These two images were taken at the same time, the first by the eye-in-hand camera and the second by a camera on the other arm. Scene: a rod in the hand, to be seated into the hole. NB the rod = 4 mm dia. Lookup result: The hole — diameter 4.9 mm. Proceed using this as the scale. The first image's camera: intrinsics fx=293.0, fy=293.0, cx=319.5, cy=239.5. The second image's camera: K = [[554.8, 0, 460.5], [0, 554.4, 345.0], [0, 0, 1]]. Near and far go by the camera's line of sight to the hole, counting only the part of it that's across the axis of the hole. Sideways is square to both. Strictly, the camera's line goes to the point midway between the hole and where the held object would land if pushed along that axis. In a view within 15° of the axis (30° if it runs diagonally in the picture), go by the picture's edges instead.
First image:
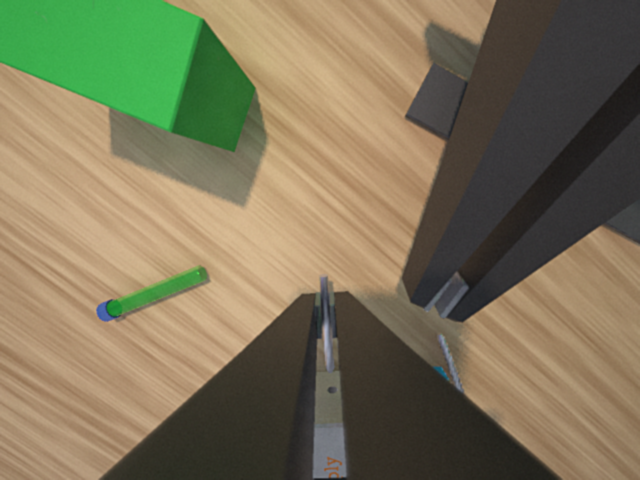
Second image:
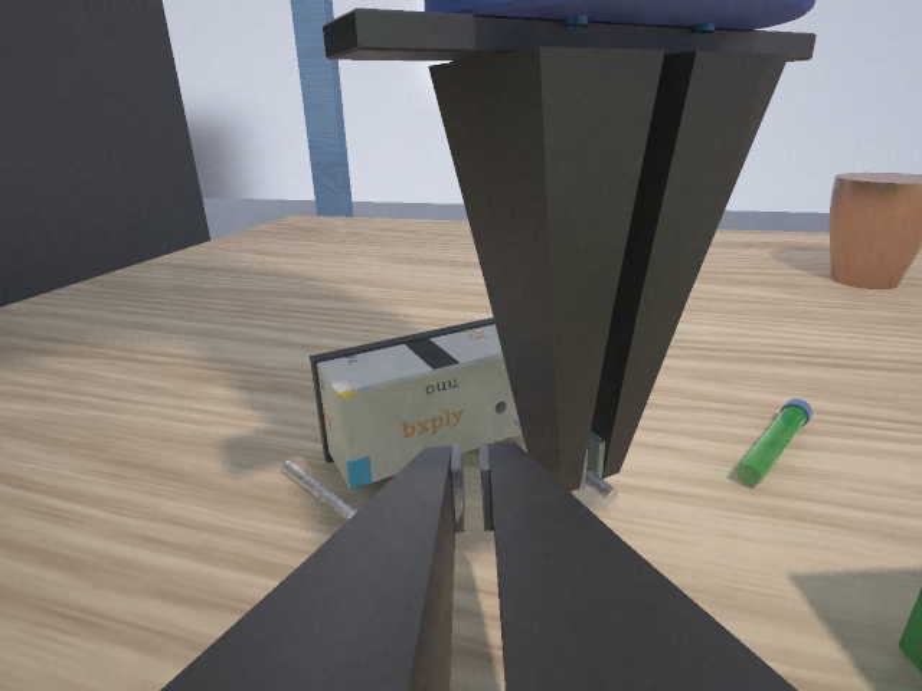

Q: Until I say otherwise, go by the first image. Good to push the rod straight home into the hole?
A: Yes. It's lined up and straight, so slide it straight in.
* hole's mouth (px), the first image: (332, 389)
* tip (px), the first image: (330, 371)
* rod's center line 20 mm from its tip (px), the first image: (327, 332)
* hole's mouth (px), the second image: (500, 407)
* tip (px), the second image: (516, 418)
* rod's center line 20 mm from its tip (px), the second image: (551, 447)
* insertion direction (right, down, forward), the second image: [-0.47, -0.34, 0.82]
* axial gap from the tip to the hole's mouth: 10 mm
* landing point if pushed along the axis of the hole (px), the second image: (501, 406)
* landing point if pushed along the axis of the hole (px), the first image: (331, 390)
